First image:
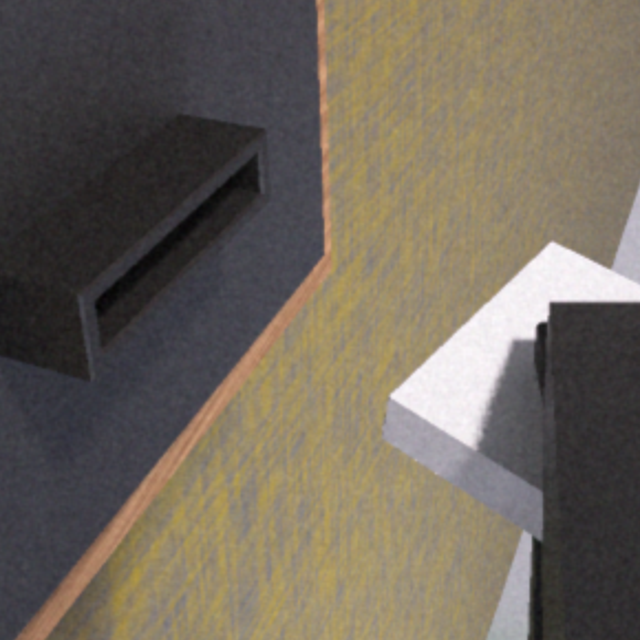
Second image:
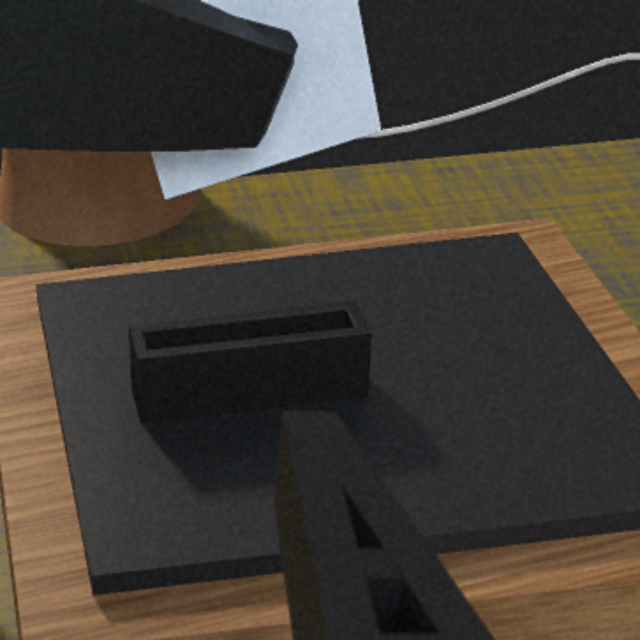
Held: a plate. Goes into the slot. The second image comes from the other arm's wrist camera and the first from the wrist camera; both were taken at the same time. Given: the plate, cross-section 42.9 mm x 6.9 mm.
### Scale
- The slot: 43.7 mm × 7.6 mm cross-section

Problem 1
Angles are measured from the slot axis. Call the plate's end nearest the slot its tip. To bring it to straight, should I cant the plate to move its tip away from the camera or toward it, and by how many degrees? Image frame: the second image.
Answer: Tip toward the camera, 12°
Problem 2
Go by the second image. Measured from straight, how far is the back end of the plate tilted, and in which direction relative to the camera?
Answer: 12°, toward the camera
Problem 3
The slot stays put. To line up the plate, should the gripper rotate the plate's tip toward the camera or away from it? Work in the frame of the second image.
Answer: Rotate the tip 12° toward the camera.
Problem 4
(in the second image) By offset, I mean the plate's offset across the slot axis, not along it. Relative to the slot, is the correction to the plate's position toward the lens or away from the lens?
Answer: Away from the lens
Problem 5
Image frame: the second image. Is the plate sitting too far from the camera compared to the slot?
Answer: No
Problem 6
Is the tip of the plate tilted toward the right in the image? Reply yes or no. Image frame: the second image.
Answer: yes
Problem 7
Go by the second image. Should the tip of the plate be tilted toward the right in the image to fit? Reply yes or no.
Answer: no
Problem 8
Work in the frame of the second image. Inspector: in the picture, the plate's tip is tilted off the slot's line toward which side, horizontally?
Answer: Right
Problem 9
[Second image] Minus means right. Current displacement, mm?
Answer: -4 mm
